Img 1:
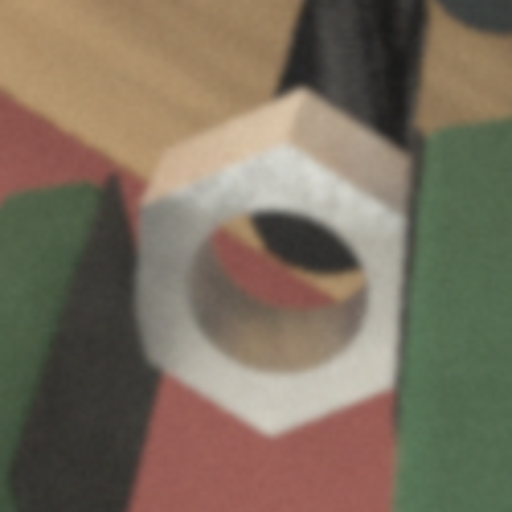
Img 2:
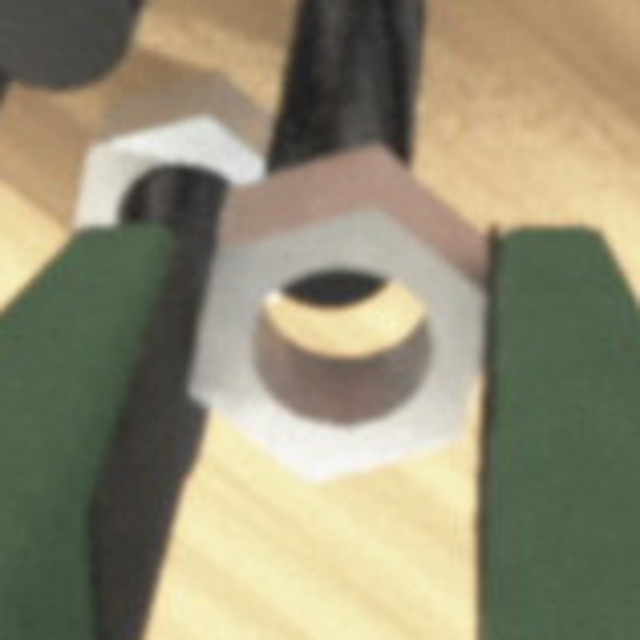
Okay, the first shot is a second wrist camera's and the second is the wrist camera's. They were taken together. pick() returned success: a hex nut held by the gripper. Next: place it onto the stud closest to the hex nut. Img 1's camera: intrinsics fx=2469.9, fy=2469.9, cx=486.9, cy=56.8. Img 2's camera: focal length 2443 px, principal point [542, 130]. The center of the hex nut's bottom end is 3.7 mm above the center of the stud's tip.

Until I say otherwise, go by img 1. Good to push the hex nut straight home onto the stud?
Not yet. Move the hex nut 1.3 mm to the right. Then guide it straight on.
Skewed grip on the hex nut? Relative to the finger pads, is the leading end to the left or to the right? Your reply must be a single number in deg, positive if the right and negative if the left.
2.9
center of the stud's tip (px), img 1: [324, 207]
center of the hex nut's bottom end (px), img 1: [296, 230]
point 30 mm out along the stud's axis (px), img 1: [275, 443]
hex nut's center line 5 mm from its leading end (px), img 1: [285, 266]
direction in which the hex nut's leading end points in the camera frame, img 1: [0.06, -0.35, 0.94]
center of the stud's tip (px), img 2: [327, 245]
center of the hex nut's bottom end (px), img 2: [345, 278]
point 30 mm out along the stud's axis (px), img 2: [287, 522]
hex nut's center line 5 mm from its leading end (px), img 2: [343, 319]
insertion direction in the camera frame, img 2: [-0.01, -0.42, 0.91]
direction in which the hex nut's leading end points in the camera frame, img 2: [-0.05, -0.41, 0.91]
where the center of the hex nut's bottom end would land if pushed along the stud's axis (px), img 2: [349, 249]
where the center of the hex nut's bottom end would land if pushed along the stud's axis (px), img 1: [302, 206]
